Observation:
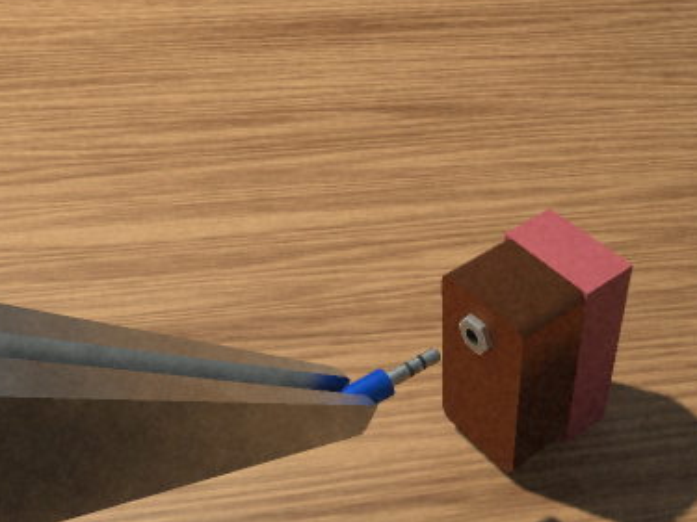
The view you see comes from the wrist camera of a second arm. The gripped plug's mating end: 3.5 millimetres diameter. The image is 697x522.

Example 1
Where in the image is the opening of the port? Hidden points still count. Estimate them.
(472, 336)

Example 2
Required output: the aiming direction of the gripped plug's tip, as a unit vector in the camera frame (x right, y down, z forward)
[0.76, -0.43, 0.48]

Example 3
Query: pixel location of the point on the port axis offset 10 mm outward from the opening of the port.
(438, 357)

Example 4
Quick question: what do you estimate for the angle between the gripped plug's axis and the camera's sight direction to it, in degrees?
66°

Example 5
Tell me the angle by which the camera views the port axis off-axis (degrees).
62°

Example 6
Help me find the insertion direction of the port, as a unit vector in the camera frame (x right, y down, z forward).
[0.73, -0.46, 0.51]

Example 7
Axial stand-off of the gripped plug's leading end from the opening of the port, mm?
10.4 mm

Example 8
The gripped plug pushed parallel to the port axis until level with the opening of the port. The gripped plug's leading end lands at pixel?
(472, 332)

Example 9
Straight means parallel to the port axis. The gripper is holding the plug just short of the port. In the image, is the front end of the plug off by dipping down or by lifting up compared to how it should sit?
down

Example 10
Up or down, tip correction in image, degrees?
Up 2°
